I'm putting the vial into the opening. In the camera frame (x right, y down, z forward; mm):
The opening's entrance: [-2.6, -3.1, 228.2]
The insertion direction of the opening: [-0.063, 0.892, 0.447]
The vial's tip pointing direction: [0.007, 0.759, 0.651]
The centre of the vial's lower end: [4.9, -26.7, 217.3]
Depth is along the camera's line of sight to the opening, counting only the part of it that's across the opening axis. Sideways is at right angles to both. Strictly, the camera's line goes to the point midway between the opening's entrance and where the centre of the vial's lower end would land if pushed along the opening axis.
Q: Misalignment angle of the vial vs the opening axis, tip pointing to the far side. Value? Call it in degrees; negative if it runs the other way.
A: 14.1
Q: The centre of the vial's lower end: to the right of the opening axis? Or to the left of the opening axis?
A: Right
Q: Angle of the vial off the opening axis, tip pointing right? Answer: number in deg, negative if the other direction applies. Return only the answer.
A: 3.5
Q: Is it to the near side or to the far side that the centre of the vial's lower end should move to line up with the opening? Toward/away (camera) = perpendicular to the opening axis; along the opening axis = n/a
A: Near side
